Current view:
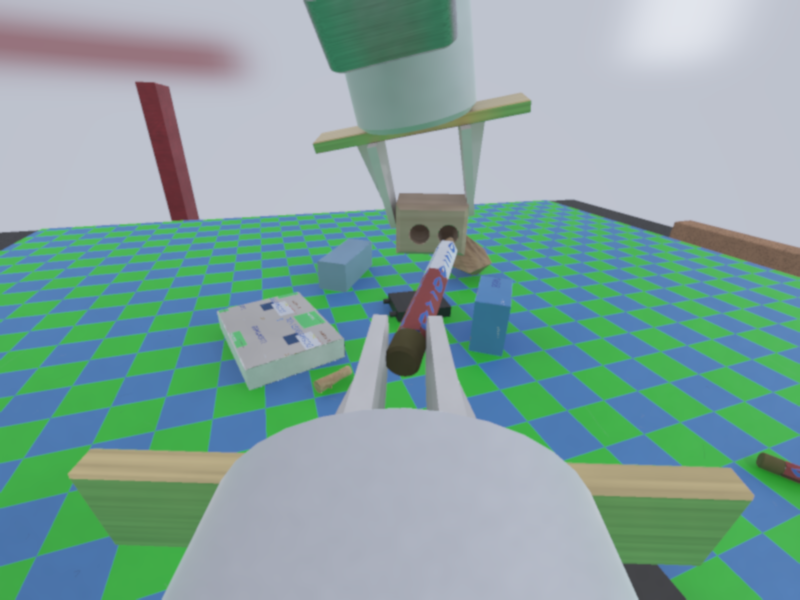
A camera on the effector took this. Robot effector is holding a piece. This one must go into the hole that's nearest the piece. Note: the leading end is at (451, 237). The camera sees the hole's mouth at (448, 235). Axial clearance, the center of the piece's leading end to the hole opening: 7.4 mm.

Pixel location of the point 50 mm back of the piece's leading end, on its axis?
(437, 272)

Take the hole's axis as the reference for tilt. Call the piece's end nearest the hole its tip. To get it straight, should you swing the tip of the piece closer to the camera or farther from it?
closer

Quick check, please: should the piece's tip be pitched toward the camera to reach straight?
Yes

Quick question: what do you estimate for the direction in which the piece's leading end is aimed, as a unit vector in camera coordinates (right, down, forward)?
[0.25, -0.46, 0.85]

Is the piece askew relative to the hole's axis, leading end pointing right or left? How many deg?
Right, 10.3°

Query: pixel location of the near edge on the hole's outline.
(446, 225)

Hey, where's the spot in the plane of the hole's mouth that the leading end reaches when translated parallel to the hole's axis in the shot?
(450, 233)

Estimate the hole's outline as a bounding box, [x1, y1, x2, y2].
[438, 225, 458, 244]
